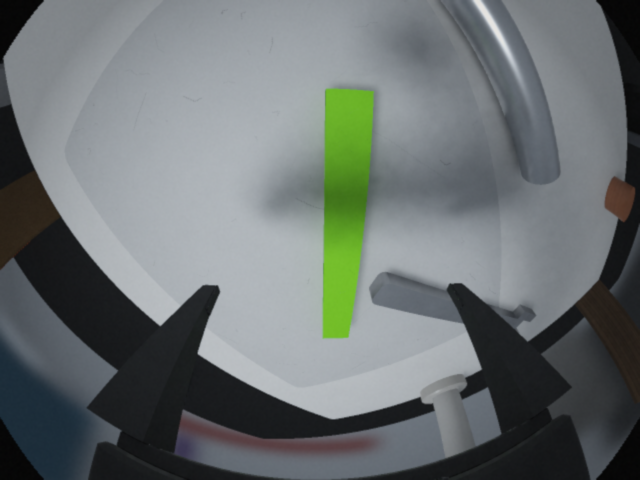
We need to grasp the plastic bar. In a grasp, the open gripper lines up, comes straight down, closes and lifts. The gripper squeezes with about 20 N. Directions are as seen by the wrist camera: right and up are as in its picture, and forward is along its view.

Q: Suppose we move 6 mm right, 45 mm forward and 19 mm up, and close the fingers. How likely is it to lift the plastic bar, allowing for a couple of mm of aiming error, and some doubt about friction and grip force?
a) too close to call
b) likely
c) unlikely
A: b

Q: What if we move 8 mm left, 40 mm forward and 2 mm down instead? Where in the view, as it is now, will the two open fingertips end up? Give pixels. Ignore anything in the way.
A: (234, 277) and (405, 278)

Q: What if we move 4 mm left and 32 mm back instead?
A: (172, 305) and (480, 302)

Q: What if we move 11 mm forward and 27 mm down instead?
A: (232, 332) and (432, 328)

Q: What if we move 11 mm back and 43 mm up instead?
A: (208, 190) and (460, 195)

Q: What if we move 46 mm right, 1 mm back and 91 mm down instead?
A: (318, 437) and (479, 407)

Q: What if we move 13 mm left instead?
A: (195, 286) and (424, 288)

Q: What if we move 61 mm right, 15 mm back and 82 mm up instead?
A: (353, 97) and (529, 139)

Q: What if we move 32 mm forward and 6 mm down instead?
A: (242, 286) and (420, 285)
